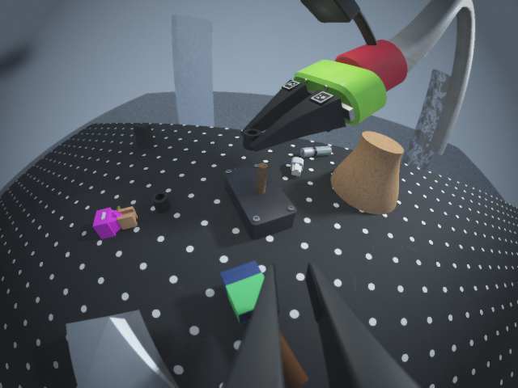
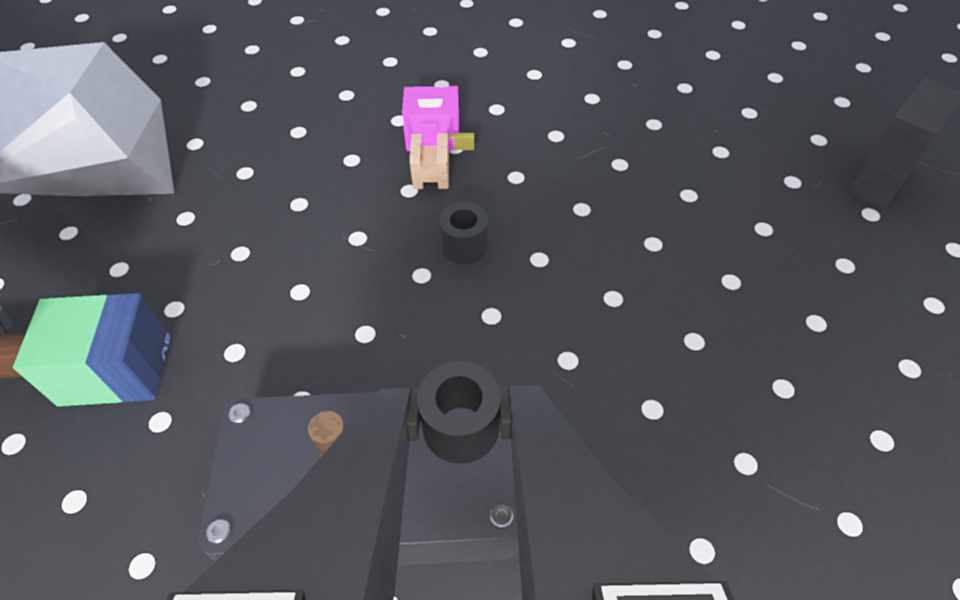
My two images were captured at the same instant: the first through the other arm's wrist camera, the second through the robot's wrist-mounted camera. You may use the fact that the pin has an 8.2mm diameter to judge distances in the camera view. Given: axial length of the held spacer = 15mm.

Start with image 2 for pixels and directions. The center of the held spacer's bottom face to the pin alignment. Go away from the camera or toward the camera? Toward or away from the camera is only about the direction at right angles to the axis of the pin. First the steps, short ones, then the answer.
Image 2: lower end at [461, 427], pin at [325, 426]
Image 1: lower end at [251, 146], pin at [262, 165]
Let g be the gap along the axis, d the offset away from image 2's camera, and s the offset to the right in image 2
s ≈ 30.4 mm
In image 2 it looks -14.0 mm out along the axis: 0.47 g + 0.87 d - 0.17 s = -14.0
In image 1 it looks 18.2 mm out along the axis: 0.85 g - 0.36 d + 0.39 s = 18.2
Solving: g = 2.6 mm, d = -11.5 mm
So: away

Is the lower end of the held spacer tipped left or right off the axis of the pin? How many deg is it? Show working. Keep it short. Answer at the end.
Lower end at [461, 427]
10 mm back along its center line: [459, 408]
If it were straight, that would be at [459, 408]
The difference has a component of 0.0 px left
At about 4.51 px/mm, that's 0.0 / 4.51 = 0.0 mm
Its upper end leans asin(0.0 / 10) = 0° that way
So: 0 deg
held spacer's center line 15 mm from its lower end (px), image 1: [252, 132]
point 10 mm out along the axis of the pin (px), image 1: [263, 155]
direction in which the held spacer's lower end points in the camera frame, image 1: [-0.05, 0.76, 0.65]
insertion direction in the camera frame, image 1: [-0.05, 0.76, 0.65]
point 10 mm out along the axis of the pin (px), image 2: [316, 407]
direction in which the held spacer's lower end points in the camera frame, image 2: [0.01, 0.58, 0.81]
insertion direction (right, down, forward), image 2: [0.01, 0.58, 0.81]
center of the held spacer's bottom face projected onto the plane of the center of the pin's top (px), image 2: [461, 432]
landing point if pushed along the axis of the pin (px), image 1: [251, 148]
